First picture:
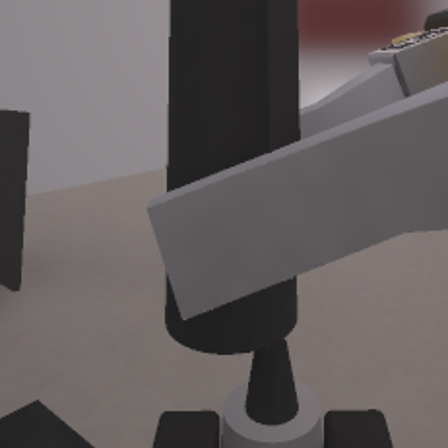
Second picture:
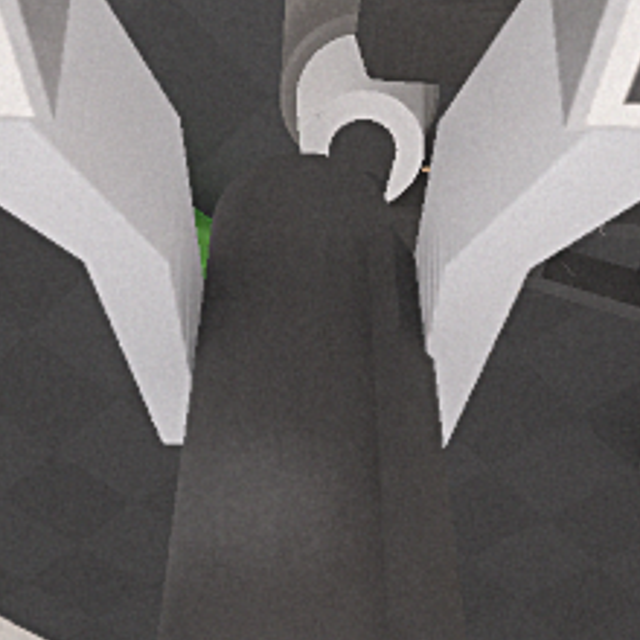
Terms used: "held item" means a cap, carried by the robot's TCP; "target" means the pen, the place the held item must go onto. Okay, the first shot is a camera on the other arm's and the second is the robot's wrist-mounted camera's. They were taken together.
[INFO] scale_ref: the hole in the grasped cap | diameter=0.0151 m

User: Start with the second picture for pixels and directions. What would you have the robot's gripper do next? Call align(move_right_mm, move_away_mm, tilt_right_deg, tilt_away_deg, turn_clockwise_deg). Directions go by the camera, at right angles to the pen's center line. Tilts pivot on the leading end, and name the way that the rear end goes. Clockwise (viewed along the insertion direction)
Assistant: align(6.2, -4.7, 0, 0, 0)
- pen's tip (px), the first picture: (271, 343)
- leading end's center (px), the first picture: (231, 318)
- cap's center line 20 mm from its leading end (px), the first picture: (231, 173)
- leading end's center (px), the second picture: (303, 238)
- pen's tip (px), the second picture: (364, 191)
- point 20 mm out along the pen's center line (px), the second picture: (370, 315)
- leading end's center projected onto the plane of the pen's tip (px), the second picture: (303, 235)
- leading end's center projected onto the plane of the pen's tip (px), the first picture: (231, 322)
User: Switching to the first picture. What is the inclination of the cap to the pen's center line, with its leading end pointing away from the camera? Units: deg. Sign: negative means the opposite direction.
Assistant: 0
